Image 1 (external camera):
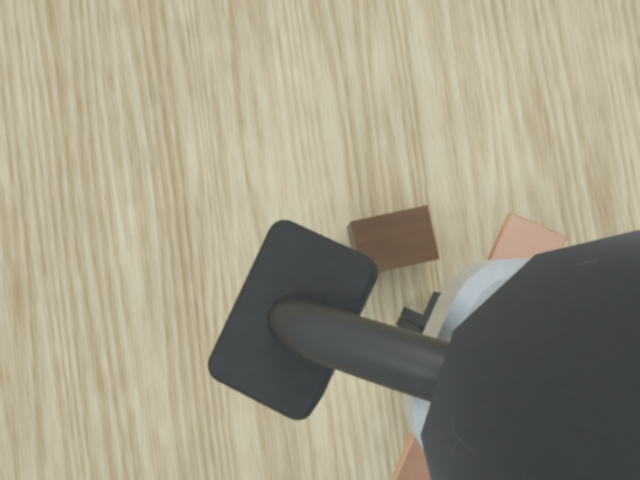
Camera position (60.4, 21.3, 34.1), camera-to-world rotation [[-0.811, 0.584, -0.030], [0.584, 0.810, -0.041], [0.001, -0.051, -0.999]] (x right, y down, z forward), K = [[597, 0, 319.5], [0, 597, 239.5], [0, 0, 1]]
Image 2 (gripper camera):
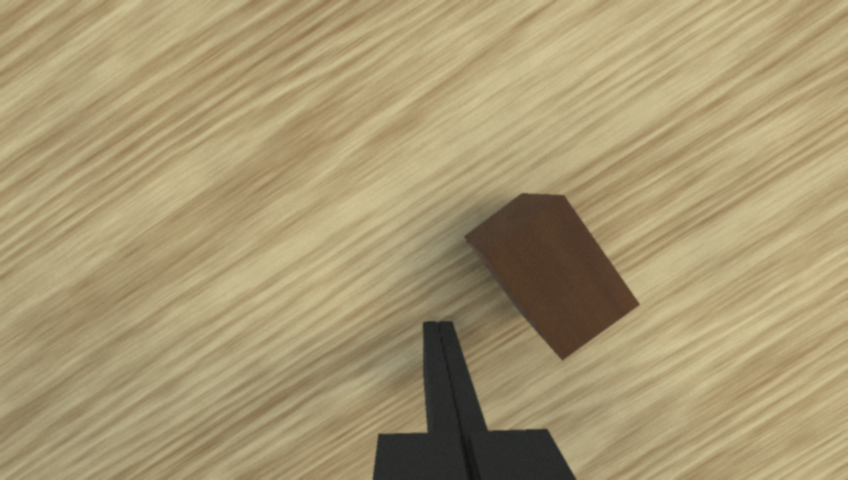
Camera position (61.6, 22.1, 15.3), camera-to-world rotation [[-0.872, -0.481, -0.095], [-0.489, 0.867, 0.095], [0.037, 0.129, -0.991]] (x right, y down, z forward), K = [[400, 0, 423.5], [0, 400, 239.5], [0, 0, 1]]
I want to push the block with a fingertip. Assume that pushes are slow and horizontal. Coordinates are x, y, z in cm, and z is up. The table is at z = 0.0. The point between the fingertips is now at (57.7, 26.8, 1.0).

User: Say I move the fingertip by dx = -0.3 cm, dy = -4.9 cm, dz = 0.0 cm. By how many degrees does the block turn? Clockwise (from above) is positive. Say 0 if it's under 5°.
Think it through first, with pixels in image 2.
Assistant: The push goes from (437, 349) to (512, 240).
In image 2, it goes mostly up.
The center of mass is at (539, 265). Projected to the push's height, it's at (529, 260).
The push's line passes left of the center of mass.
Pushing up, left of the center of mass, turns it clockwise.
Answer: 37

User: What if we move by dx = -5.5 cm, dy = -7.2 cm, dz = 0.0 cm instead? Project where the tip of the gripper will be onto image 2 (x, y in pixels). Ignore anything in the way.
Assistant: (663, 253)

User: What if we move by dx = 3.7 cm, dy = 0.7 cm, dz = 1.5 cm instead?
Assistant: (332, 334)

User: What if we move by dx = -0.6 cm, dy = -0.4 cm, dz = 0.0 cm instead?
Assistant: (457, 347)

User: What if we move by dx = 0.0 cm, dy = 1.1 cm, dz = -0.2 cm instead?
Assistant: (424, 372)
